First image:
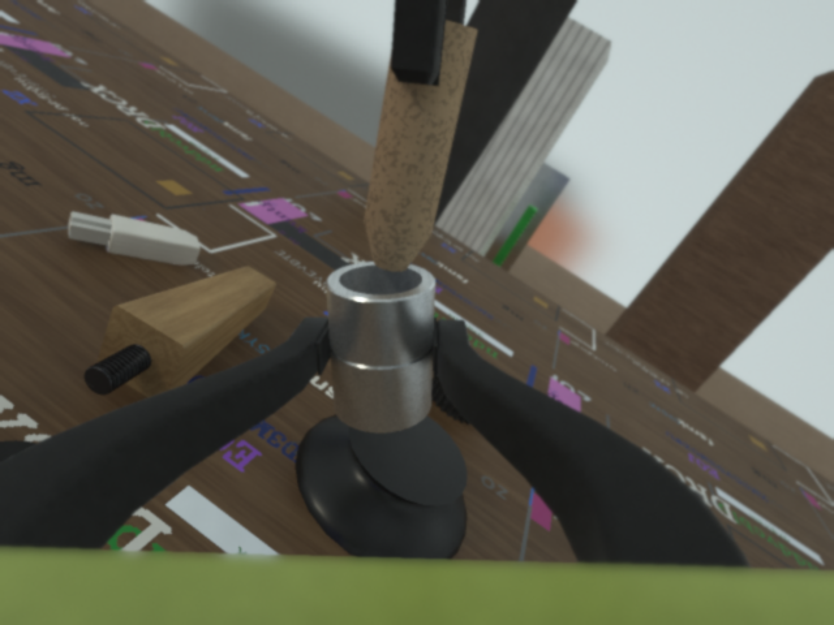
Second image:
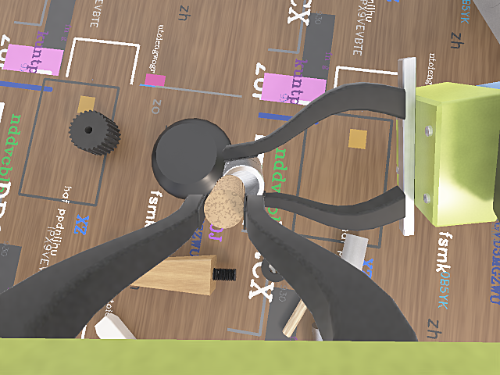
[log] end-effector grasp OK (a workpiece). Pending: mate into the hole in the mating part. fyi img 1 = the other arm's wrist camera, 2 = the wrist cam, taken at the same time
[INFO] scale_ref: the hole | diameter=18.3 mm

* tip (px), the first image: (390, 264)
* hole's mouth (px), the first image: (381, 278)
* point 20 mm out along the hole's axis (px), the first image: (379, 186)
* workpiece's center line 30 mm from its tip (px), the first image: (416, 129)
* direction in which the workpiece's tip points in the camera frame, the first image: [-0.20, 0.87, 0.44]
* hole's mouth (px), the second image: (242, 186)
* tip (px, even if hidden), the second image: (230, 186)
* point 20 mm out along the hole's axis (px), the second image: (242, 201)
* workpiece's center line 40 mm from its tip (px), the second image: (225, 203)
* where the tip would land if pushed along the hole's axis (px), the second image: (230, 185)
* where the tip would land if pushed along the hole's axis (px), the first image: (390, 269)
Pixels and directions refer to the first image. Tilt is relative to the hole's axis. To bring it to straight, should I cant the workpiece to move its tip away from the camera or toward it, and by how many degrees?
Tip toward the camera, 3°
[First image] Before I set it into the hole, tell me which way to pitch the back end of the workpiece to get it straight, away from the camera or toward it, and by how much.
Away from the camera by 3°
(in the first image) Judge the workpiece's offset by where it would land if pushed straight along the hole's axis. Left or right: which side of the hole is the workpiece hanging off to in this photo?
right
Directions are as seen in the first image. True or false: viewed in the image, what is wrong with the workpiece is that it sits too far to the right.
True
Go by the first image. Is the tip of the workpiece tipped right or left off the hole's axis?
left
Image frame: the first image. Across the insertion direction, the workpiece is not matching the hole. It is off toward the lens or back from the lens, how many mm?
Back from the lens, 6.0 mm.
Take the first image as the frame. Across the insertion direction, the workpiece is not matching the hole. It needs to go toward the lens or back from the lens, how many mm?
Toward the lens, 6.0 mm.
